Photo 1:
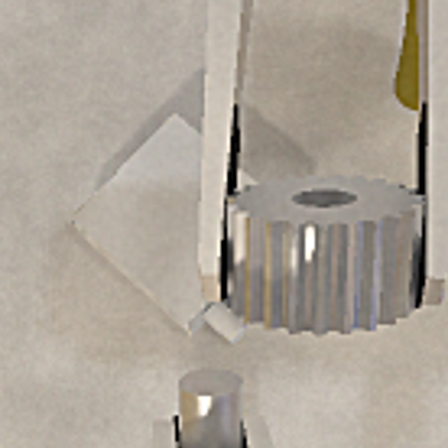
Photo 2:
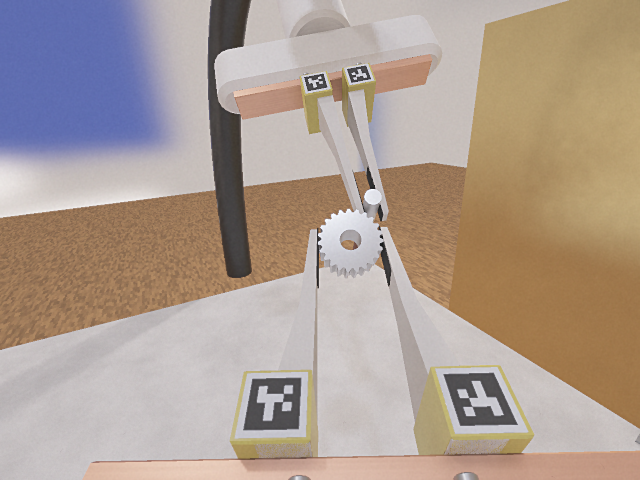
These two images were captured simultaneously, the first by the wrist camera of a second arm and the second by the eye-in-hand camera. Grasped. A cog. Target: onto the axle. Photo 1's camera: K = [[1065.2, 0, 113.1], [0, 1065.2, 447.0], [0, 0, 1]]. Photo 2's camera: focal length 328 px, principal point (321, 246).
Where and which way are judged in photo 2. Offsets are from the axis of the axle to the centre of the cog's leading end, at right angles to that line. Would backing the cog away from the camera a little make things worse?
No
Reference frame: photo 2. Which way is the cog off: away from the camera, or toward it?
toward
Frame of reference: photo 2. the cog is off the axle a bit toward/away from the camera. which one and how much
toward, 30.3 mm
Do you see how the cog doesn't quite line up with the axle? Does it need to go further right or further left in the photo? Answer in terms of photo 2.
It needs to go further right.
